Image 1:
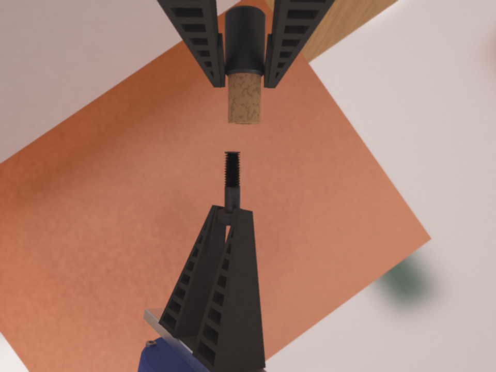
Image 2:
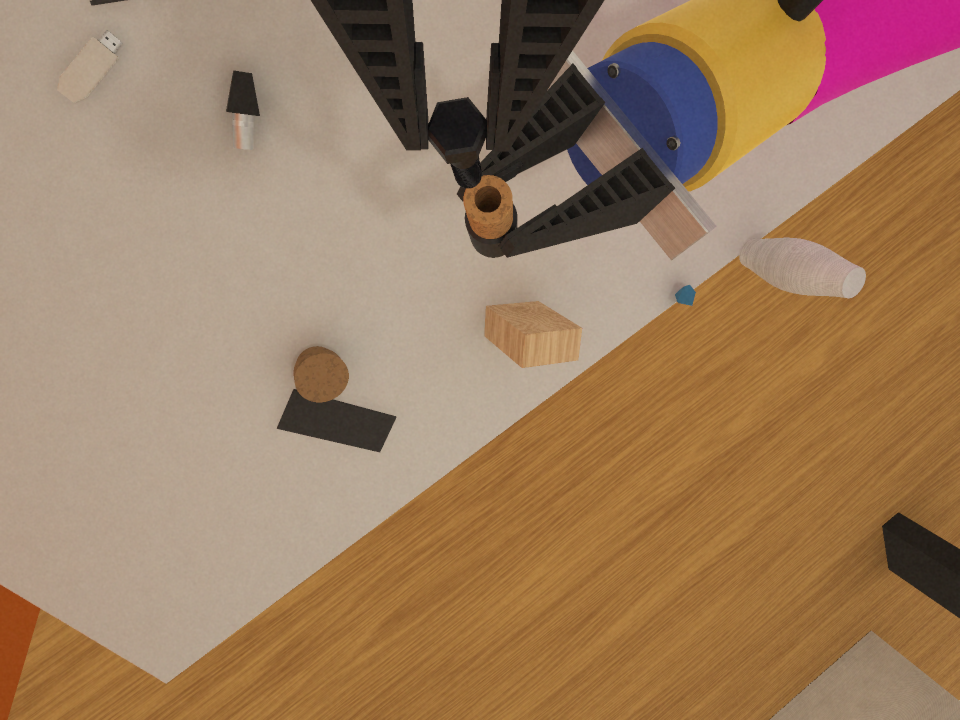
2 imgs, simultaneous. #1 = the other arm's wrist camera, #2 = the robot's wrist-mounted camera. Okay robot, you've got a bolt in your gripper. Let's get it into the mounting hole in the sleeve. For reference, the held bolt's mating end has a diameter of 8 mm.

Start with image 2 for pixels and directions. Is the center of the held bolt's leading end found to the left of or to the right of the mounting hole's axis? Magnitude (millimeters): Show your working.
Tip at (468,175), mounting hole at (487,199)
Gap along the axis ≈ 13.2 mm
Pushed straight in, it lands at (471,189)
Its miss has a component of 13.7 px to the left
Scale that way ≈ 3.27 px/mm
Offset = 13.7 / 3.27 = 4.2 mm
So: left, 4.2 mm
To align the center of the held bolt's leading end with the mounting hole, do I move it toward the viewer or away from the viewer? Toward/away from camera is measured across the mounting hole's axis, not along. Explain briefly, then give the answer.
Image 2: tip at (468,175), mounting hole at (487,199)
Image 1: tip at (232,151), mounting hole at (244,123)
Let g be the gap along the axis, d the offset away from image 2's camera, and s the offset to the right in image 2
s ≈ -4.2 mm
In image 2 it looks 7.4 mm out along the axis: 0.28 g + 0.96 d + 0.04 s = 7.4
In image 1 it looks 13.3 mm out along the axis: 1.0 g - 0.02 d - 0.05 s = 13.3
Solving: g = 13.2 mm, d = 4.0 mm
So: toward
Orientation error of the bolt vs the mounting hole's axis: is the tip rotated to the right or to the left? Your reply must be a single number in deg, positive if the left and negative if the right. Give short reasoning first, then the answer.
Tip at (468,175)
30 mm back along its center line: (458,134)
If it were straight, that would be at (458,134)
The difference has a component of 0.0 px to the right
At about 4.26 px/mm, that's 0.0 / 4.26 = 0.0 mm
Its back end leans asin(0.0 / 30) = 0° that way
So: 0
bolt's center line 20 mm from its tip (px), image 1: (232,192)
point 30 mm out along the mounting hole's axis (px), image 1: (243,186)
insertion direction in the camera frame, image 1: [0.01, -0.99, -0.14]
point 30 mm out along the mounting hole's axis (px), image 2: (482,165)
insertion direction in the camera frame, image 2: [0.06, 0.02, 1.00]
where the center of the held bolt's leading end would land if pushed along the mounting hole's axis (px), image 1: (232,123)
